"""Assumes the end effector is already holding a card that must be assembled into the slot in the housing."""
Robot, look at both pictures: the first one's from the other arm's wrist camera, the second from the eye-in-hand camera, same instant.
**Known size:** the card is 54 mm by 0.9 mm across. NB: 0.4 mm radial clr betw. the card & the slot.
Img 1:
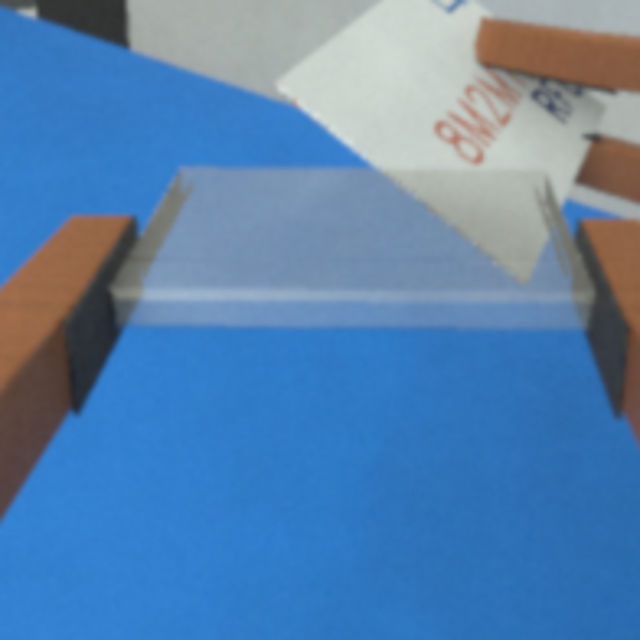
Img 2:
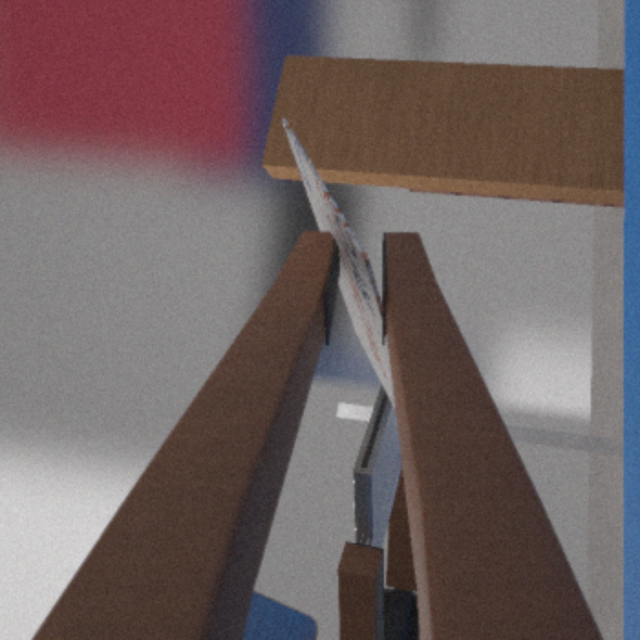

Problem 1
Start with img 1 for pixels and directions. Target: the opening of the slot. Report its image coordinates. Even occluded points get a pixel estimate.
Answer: (363, 184)

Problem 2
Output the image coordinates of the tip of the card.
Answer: (399, 184)

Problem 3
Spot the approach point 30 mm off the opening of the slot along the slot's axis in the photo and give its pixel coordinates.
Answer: (368, 130)

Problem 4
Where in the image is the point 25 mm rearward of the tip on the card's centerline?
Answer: (442, 130)

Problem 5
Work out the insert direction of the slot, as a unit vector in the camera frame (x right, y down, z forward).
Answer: [0.01, 0.34, -0.94]

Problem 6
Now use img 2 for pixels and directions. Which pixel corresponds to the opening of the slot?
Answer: (385, 398)

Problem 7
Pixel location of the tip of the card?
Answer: (389, 394)

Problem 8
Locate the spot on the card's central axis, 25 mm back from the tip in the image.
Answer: (373, 347)

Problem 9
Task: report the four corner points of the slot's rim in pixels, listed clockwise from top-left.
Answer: (398, 345), (403, 346), (367, 466), (360, 465)

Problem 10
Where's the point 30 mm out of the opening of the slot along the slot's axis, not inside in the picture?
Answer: (384, 319)

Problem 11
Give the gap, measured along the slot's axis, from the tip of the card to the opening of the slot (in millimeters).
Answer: 7.0 mm

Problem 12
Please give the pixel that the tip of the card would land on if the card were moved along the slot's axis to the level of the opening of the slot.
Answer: (389, 412)

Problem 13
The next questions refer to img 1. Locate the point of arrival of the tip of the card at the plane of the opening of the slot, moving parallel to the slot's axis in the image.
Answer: (399, 199)

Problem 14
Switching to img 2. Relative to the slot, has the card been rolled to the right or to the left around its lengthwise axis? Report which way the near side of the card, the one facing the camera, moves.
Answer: Right

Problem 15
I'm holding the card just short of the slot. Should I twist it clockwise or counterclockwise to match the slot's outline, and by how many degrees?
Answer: Clockwise, 34.5 degrees.

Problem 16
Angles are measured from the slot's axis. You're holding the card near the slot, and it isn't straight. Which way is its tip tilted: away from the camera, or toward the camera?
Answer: away

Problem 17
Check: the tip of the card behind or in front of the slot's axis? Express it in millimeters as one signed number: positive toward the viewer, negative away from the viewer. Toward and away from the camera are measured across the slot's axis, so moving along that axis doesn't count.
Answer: +6.2

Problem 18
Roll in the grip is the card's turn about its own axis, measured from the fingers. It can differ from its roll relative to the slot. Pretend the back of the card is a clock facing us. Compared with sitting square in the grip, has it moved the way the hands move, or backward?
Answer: It has moved backward, 23.8°.

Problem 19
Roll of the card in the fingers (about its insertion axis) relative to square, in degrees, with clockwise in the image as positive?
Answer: -23.8°

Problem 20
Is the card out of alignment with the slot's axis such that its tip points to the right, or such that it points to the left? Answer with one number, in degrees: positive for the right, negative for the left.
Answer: +9.8

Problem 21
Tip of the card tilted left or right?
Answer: Right

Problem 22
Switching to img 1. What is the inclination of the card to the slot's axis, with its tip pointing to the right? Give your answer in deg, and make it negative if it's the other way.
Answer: -18.9

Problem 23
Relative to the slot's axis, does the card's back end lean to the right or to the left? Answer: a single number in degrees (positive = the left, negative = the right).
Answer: -18.9

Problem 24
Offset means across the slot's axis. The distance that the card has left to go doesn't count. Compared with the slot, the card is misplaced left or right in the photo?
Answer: Right

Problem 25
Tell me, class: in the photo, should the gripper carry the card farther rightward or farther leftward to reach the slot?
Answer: It should carry it farther leftward.
